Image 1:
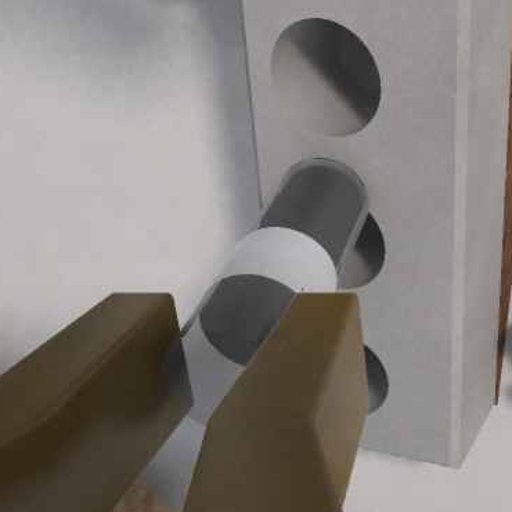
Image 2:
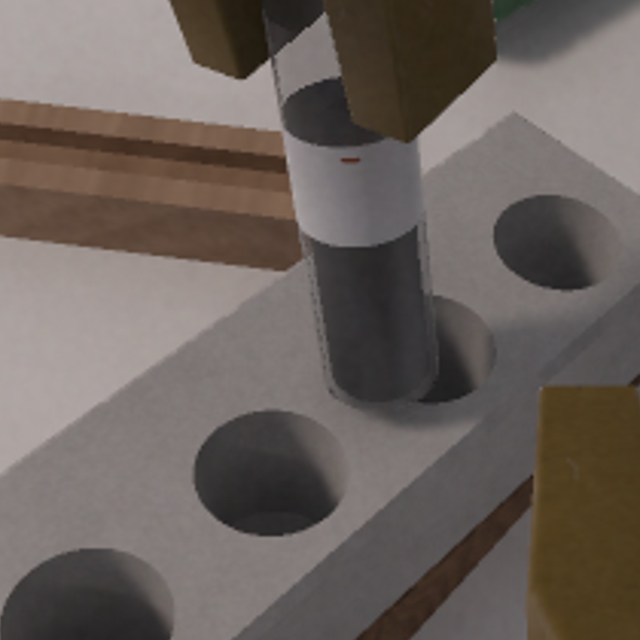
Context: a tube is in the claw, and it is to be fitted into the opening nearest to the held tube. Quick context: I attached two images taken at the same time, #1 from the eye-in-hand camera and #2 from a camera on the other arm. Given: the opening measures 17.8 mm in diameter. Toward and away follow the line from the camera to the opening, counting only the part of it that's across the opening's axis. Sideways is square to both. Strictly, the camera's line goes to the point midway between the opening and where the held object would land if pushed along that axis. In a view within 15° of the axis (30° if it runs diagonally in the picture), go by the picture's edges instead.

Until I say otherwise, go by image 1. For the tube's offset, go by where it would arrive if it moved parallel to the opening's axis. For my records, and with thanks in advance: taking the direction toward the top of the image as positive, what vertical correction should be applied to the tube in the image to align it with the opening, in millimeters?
-6 mm
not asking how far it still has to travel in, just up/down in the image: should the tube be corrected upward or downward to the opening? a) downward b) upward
a
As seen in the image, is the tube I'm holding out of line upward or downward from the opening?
upward
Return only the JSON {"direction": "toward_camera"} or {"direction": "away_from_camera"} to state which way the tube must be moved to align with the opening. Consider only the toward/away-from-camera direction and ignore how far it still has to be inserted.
{"direction": "away_from_camera"}
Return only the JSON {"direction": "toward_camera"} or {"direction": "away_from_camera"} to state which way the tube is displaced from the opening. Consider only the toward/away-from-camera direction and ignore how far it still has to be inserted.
{"direction": "toward_camera"}
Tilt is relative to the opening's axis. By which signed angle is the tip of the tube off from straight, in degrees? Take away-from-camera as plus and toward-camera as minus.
+8°
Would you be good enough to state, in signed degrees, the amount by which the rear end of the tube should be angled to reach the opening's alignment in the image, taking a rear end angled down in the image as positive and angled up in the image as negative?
-11°
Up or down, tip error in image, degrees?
Up 11°
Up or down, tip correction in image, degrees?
Down 11°
